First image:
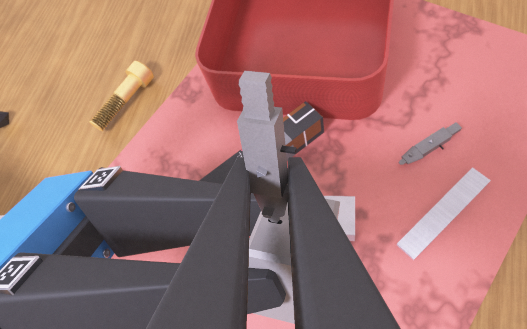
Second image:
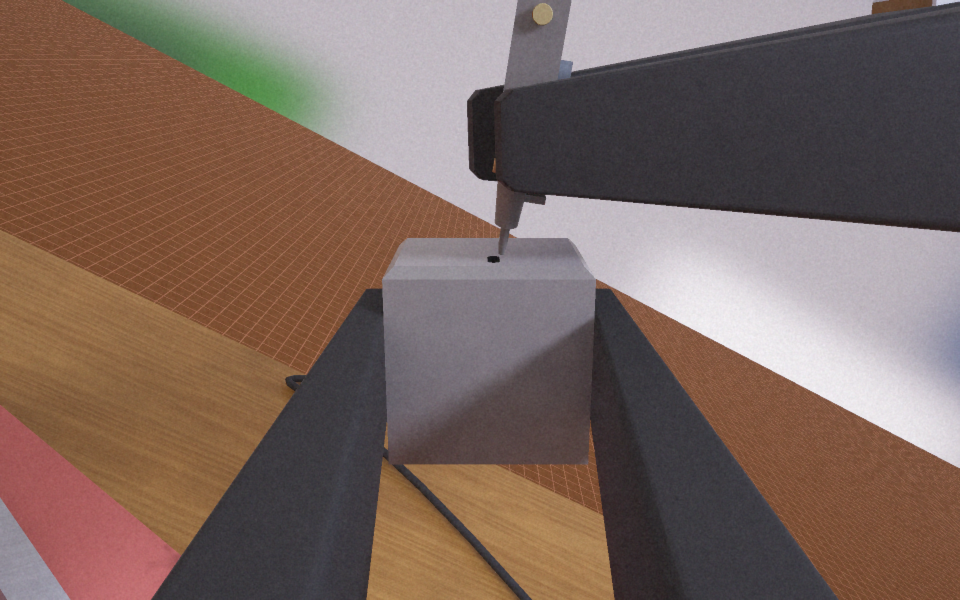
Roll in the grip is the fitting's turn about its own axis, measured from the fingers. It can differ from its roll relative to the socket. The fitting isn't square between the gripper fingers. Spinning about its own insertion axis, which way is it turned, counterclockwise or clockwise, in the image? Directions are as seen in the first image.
clockwise
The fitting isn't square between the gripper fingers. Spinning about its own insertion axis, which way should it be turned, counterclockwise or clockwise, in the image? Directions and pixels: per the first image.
counterclockwise
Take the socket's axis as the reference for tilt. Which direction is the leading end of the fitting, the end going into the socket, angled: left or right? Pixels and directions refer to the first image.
right
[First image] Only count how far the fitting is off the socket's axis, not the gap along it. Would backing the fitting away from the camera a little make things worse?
No
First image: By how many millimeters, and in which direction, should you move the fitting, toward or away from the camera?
1 mm away from the camera
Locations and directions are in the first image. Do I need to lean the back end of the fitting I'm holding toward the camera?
No.
